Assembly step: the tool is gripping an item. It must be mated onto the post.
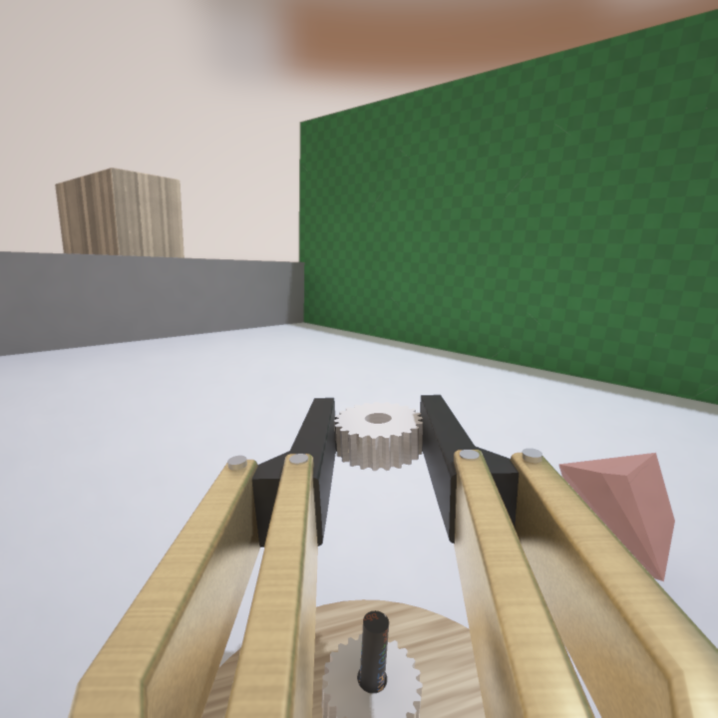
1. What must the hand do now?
Tilt the item's rear end 4° to the right, pivoting on its bottom. Move the item 2.8 mm to the right and 33.7 mm toward the viewer. Then push it straight on.
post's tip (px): (376, 621)
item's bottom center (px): (378, 448)
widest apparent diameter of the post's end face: 27 px
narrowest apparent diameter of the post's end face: 23 px
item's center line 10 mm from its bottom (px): (378, 422)
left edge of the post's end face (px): (363, 620)
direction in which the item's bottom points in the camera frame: [0.03, 0.96, 0.26]
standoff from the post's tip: 41.5 mm
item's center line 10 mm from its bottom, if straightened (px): (380, 422)
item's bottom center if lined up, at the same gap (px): (384, 502)
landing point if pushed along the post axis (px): (372, 546)
